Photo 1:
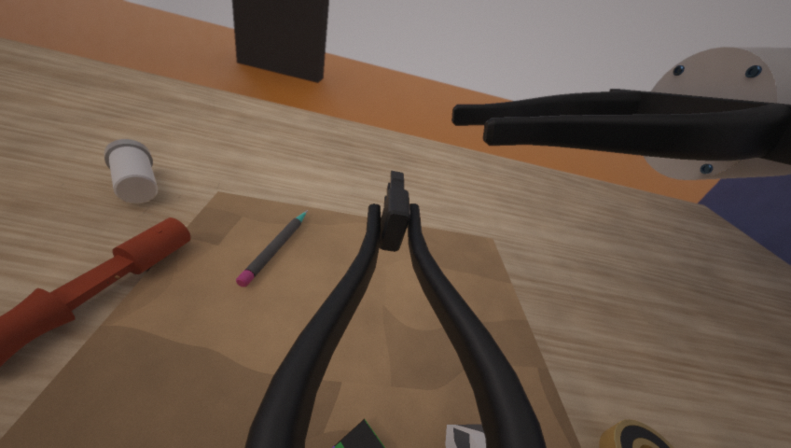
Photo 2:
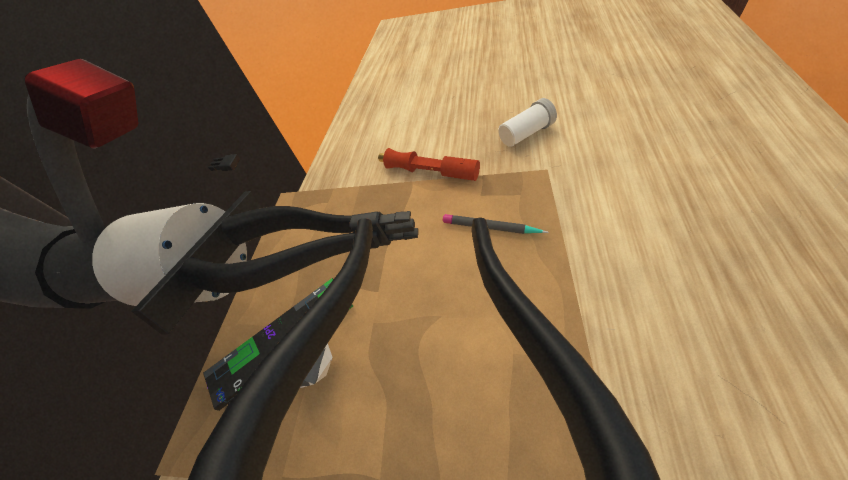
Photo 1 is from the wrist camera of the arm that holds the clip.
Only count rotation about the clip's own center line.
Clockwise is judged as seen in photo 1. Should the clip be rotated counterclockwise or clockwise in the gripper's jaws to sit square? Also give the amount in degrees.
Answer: counterclockwise, 13 degrees
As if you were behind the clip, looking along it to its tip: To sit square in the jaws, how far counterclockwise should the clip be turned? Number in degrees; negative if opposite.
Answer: +13
